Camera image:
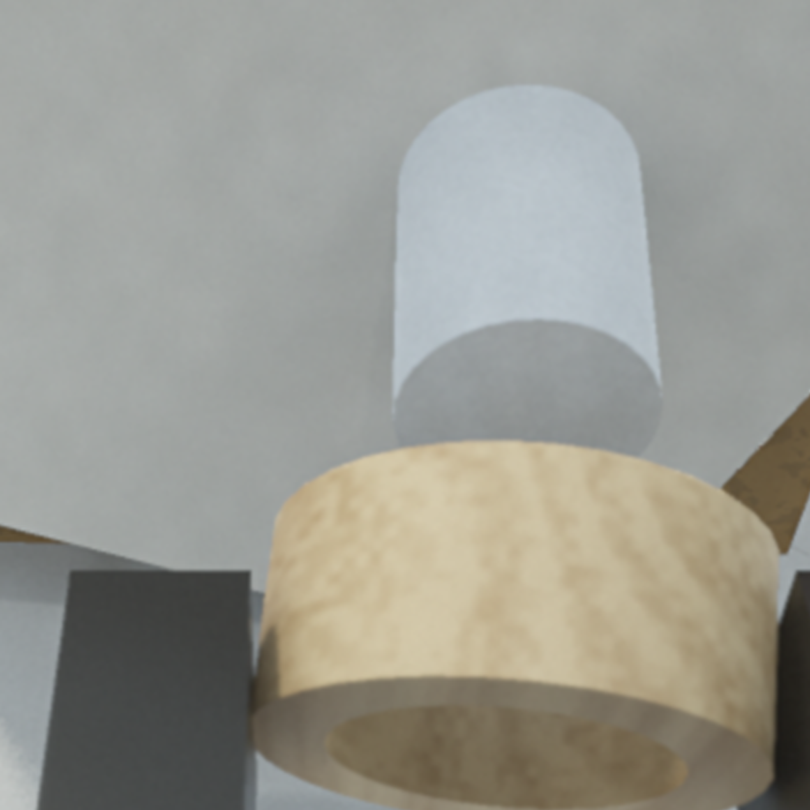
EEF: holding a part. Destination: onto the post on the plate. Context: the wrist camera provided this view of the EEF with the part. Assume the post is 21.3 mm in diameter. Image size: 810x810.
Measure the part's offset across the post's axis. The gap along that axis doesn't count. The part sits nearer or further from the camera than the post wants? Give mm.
Further, 4.0 mm.
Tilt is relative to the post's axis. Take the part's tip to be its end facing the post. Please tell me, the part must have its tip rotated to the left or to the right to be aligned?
To the left.
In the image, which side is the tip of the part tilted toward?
Right
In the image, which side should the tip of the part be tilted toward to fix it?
Left
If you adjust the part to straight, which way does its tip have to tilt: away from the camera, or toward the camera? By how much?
Away from the camera, 14 degrees
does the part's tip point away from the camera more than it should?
no
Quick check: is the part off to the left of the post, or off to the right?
It's off to the left.
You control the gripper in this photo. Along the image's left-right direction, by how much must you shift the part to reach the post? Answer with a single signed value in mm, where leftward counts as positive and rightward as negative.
-0.9 mm
